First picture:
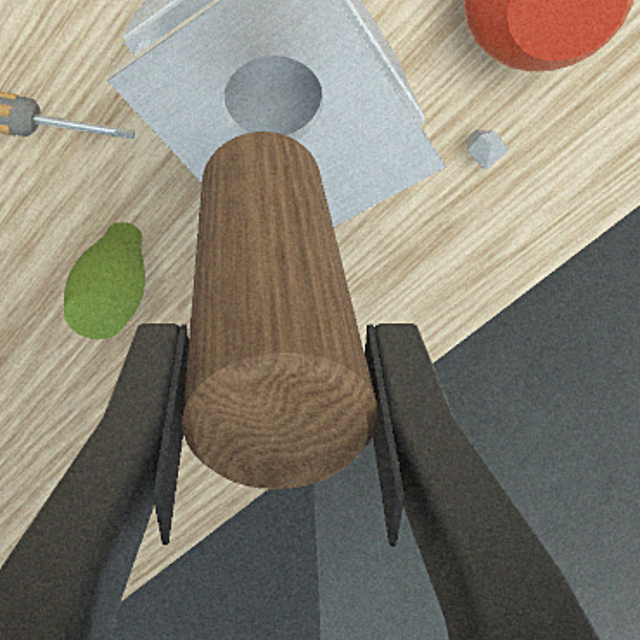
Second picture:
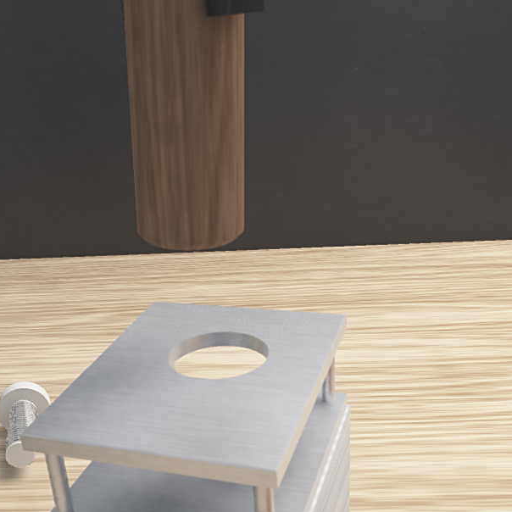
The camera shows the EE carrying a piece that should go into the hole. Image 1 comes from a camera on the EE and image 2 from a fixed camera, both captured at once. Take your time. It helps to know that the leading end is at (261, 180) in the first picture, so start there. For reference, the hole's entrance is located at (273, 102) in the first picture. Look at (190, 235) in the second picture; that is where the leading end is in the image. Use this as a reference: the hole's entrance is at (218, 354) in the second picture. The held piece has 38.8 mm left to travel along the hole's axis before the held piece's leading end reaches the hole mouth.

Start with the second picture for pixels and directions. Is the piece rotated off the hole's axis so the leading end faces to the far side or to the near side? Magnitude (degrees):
0 deg

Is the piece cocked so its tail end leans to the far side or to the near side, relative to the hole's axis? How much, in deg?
0 deg

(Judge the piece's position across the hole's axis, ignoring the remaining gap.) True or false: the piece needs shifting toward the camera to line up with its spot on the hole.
True

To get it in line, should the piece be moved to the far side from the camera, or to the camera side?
To the camera side, 1.9 mm.
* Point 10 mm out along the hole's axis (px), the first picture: (274, 117)
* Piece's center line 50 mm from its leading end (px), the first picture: (271, 316)
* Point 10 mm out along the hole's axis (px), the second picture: (215, 325)
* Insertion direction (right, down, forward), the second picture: [0.08, 0.90, 0.42]

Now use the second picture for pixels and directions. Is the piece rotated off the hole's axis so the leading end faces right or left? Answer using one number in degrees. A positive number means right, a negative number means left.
-4
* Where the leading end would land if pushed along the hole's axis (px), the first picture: (259, 111)
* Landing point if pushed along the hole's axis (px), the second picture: (202, 352)
